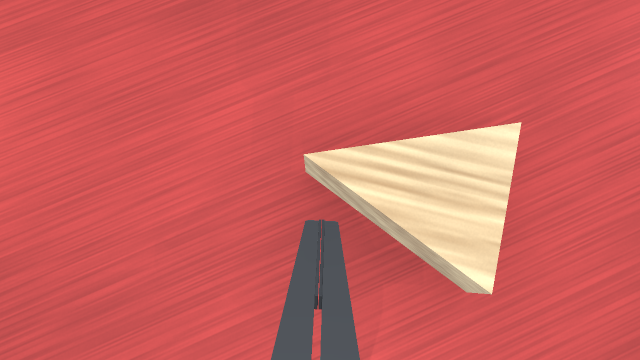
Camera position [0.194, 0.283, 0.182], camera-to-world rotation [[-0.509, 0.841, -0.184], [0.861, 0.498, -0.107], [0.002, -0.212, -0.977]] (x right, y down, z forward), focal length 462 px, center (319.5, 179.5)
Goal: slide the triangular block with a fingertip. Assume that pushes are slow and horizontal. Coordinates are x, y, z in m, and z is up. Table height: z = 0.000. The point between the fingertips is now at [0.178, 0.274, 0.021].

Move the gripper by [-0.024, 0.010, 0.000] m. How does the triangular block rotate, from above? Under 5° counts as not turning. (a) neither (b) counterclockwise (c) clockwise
c

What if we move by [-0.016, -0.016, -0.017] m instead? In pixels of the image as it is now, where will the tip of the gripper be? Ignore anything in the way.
[307, 175]

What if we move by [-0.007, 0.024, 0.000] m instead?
[391, 241]

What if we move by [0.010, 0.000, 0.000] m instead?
[307, 249]
